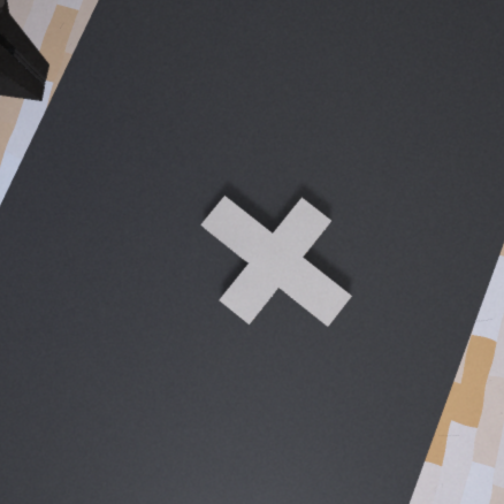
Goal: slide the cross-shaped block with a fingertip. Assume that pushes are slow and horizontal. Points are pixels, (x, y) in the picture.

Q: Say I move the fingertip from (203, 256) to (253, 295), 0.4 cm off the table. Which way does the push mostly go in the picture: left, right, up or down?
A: right

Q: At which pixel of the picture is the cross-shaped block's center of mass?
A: (275, 260)

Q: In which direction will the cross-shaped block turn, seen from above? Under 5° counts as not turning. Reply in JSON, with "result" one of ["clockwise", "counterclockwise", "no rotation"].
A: {"result": "counterclockwise"}
